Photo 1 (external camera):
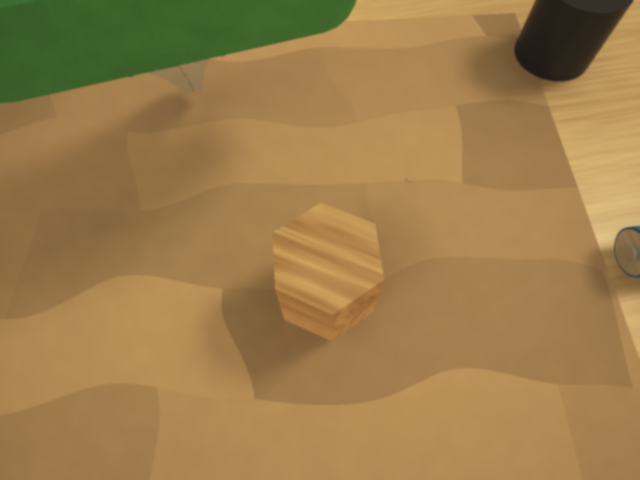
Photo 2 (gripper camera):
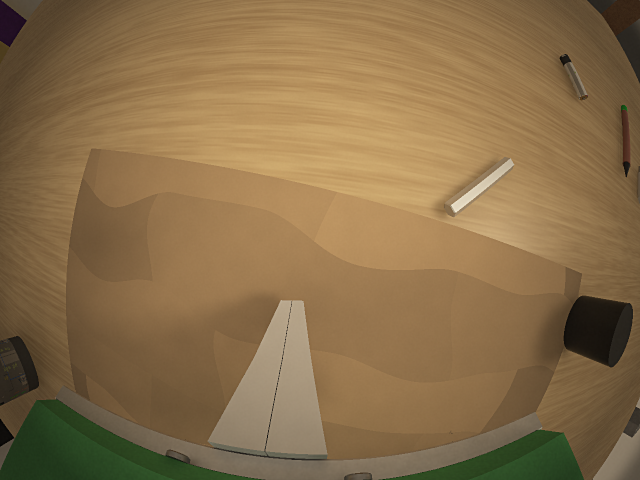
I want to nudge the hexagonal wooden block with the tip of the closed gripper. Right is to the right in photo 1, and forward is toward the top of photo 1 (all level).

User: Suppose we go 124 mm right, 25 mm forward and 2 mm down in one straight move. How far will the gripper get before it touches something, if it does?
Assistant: All the way
